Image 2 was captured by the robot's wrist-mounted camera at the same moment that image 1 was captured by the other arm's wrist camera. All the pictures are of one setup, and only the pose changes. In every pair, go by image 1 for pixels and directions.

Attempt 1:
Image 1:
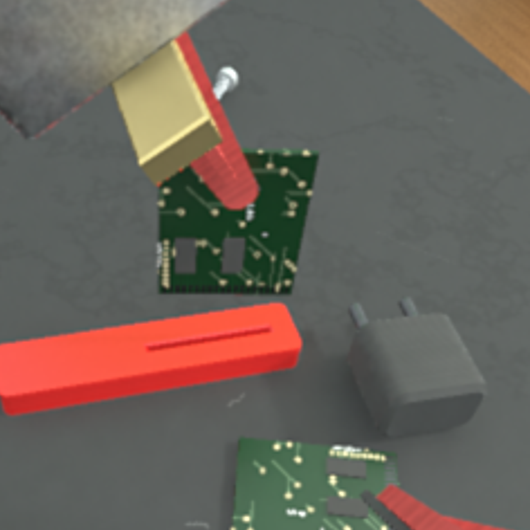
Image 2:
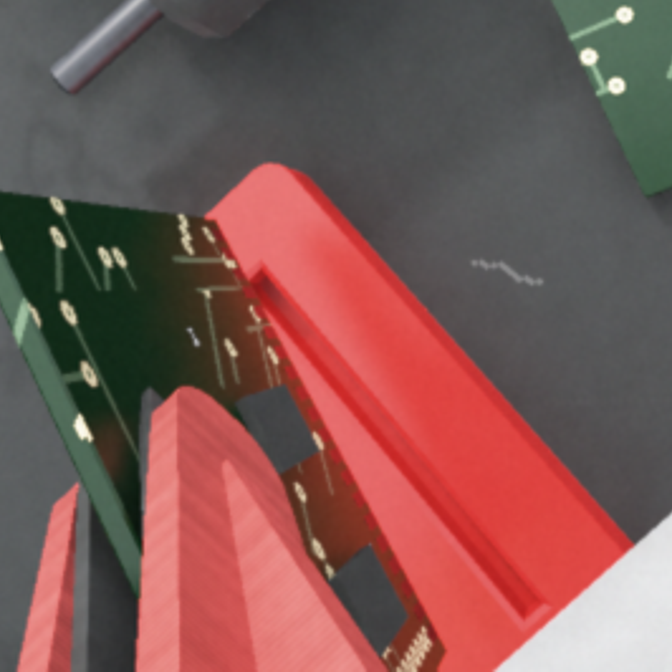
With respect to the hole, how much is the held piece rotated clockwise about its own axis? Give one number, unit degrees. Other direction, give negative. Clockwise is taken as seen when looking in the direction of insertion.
12
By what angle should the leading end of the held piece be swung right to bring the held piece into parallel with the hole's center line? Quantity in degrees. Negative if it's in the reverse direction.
0
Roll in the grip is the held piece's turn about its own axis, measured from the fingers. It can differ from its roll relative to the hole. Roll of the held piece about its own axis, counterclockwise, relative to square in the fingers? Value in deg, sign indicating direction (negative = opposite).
-12
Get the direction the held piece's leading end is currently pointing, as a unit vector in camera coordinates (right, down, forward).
[-0.06, 0.57, 0.82]

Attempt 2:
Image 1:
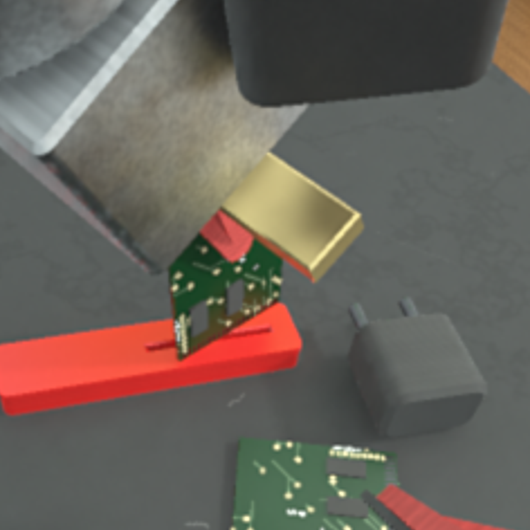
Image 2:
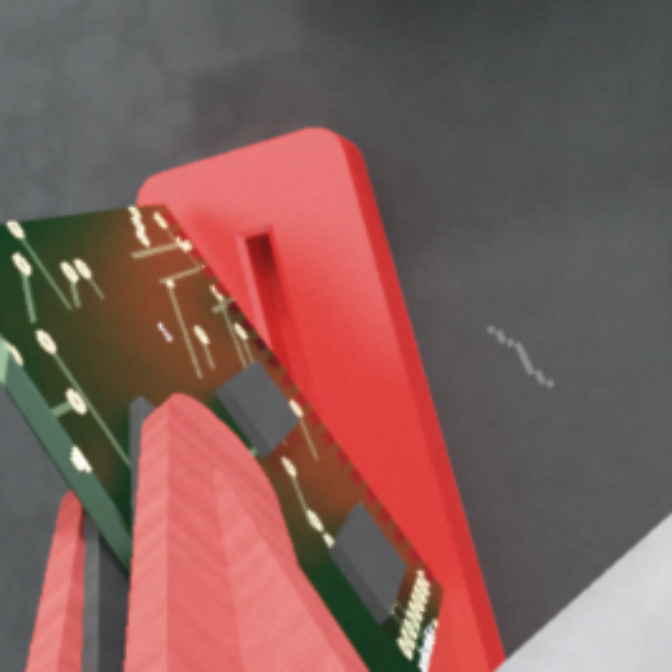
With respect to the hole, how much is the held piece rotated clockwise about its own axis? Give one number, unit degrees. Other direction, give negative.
-22
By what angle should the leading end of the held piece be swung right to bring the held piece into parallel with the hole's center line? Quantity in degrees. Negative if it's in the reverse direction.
-5
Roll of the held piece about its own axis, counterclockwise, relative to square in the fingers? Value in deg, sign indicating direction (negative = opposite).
-5
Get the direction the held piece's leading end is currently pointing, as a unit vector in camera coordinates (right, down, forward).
[0.02, 0.53, 0.85]

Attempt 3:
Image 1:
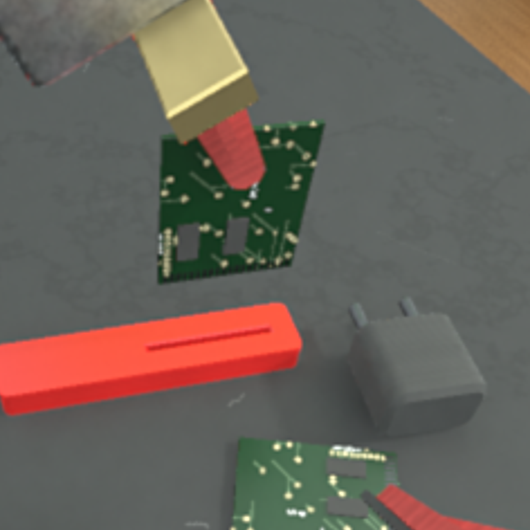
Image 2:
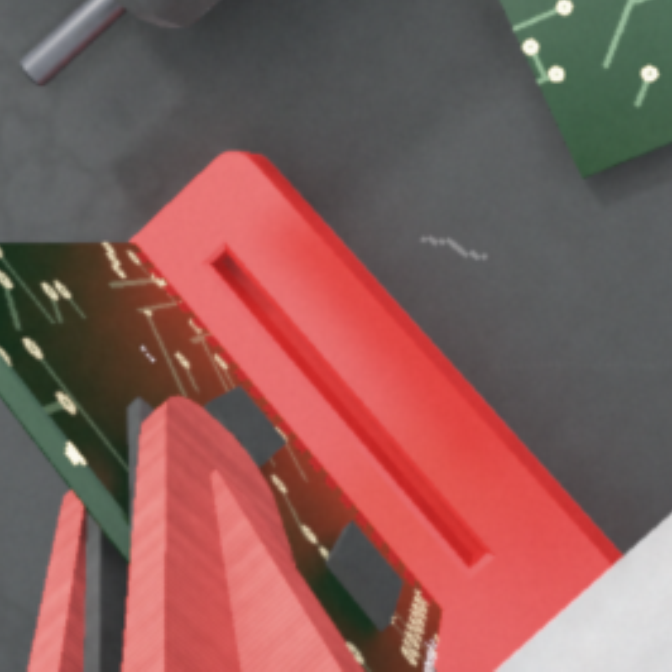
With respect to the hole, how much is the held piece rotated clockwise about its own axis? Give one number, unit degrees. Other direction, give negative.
0
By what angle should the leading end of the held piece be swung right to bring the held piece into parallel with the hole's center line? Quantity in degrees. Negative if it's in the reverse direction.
1
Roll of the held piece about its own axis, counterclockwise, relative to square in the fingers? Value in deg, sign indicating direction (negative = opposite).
0
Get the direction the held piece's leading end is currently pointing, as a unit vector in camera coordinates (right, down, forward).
[-0.09, 0.52, 0.85]

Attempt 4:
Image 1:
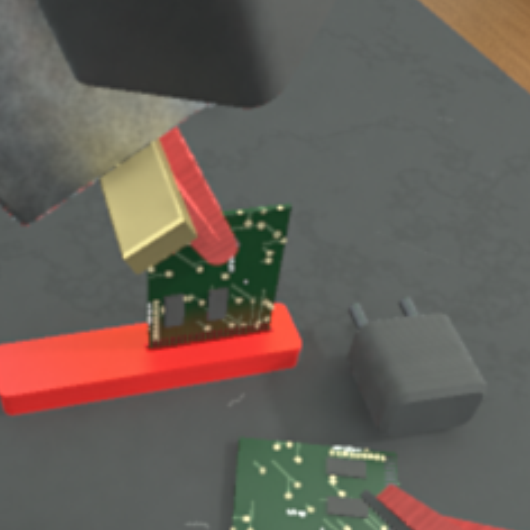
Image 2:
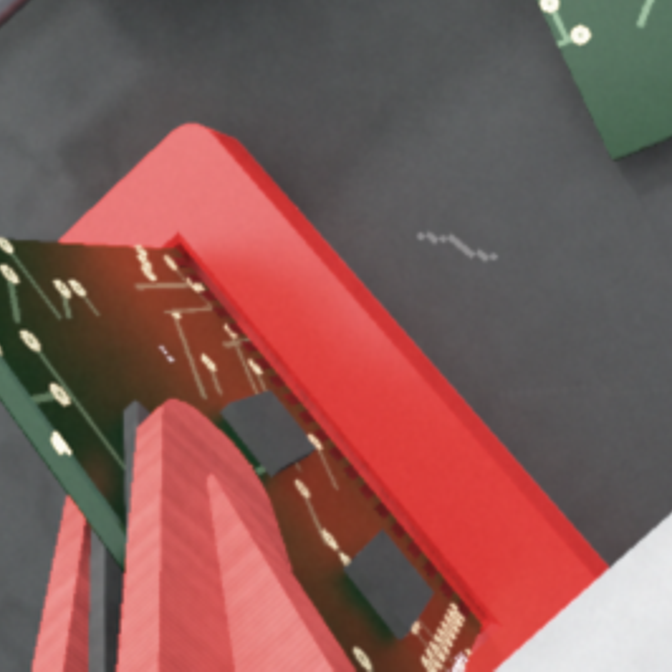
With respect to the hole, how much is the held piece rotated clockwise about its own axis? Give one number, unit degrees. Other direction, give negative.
0
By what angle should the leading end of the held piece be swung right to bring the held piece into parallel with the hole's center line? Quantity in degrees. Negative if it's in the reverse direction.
0
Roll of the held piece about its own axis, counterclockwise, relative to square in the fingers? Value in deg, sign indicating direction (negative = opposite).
0
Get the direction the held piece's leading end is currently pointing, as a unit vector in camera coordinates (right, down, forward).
[-0.07, 0.58, 0.82]
